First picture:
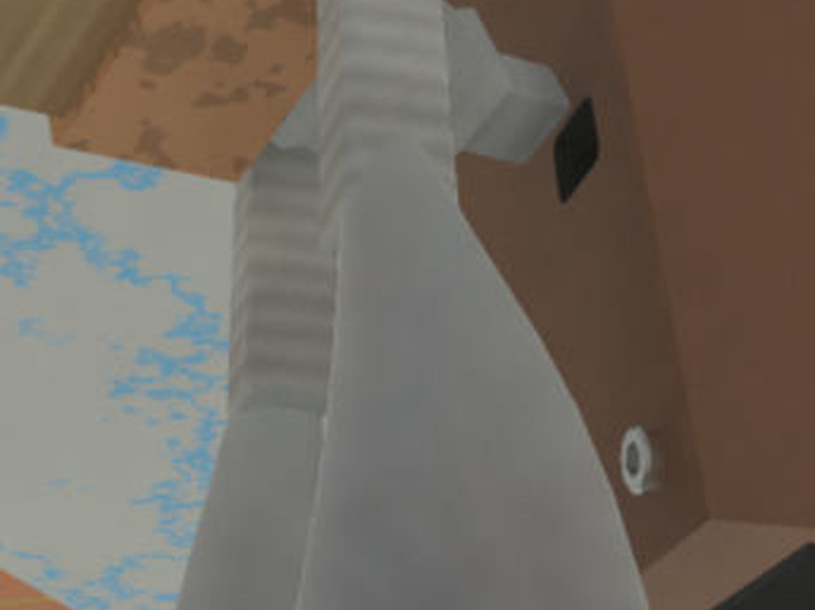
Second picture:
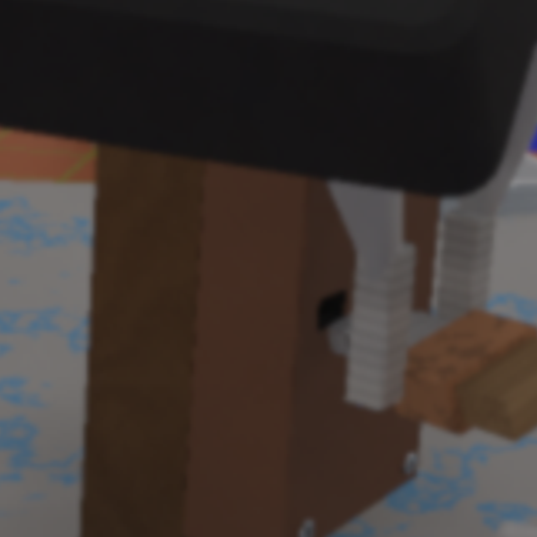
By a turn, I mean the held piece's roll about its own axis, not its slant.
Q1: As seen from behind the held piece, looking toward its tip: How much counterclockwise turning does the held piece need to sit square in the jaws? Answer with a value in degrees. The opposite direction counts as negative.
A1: -14
